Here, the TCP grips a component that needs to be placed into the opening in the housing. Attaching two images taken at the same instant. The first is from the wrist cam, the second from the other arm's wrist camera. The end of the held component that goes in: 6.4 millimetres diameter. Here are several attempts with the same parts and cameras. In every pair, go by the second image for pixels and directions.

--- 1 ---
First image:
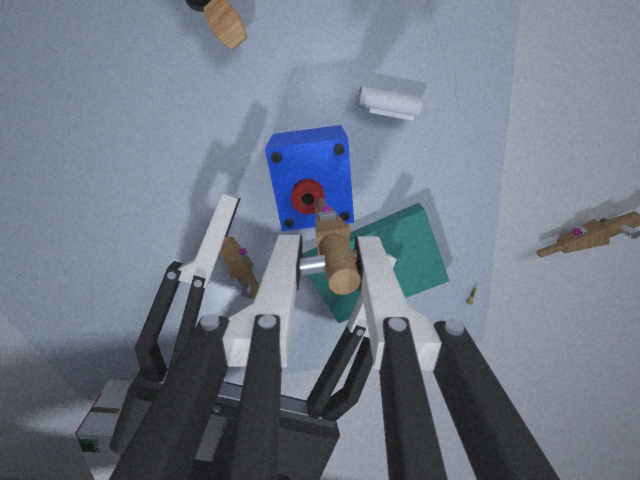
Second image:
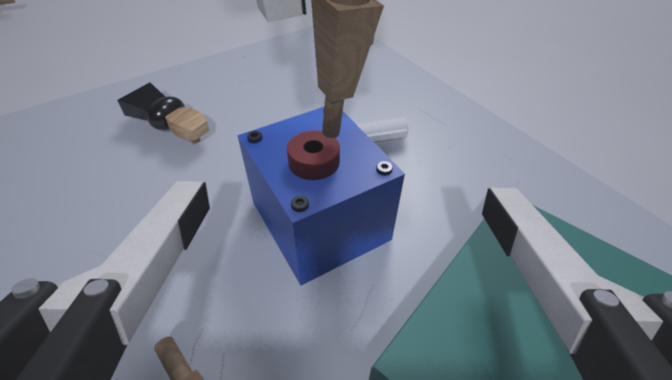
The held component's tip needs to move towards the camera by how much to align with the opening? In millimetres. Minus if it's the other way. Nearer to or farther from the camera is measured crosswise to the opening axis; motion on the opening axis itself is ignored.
+1.9
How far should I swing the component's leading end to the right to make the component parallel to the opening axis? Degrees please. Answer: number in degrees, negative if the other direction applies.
+6

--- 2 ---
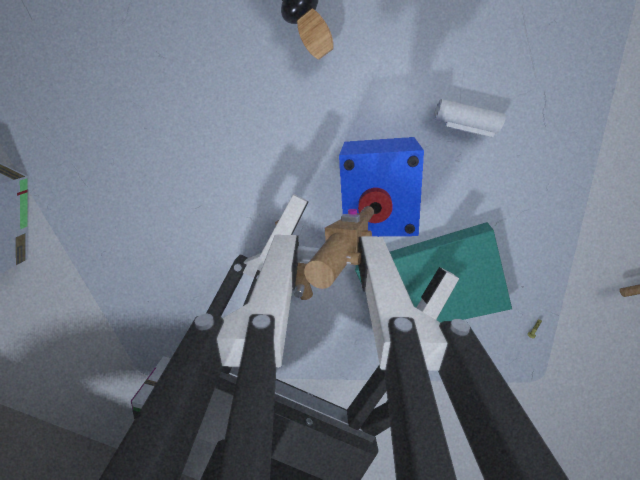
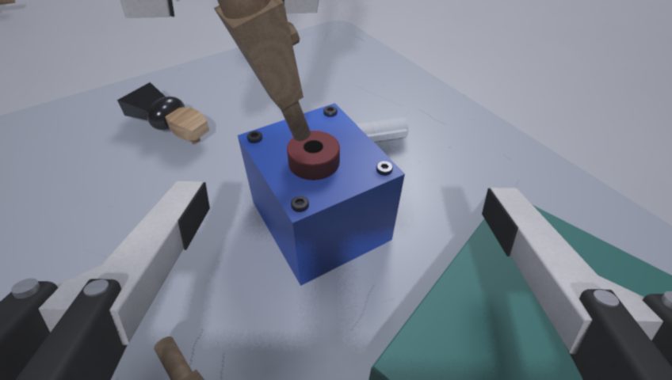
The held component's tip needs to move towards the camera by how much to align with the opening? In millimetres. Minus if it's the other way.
-0.9
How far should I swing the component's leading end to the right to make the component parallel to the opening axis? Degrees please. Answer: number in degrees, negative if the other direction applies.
-14

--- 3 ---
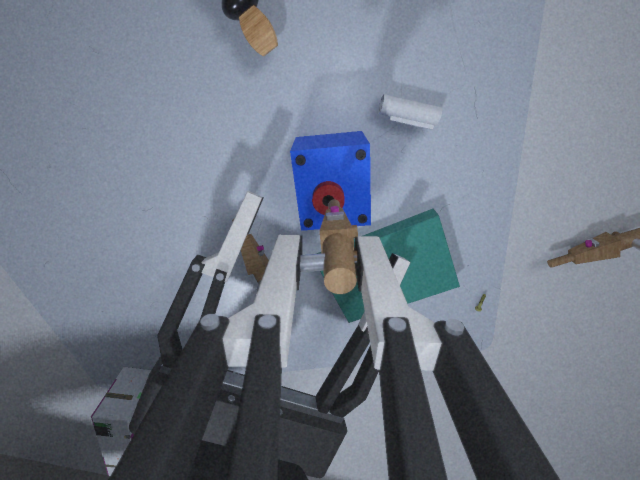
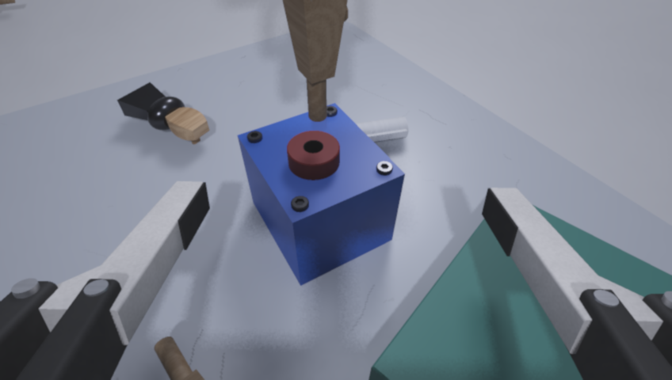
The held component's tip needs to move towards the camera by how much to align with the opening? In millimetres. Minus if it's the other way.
+3.1
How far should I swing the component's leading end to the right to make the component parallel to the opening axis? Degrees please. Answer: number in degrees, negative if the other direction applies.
0
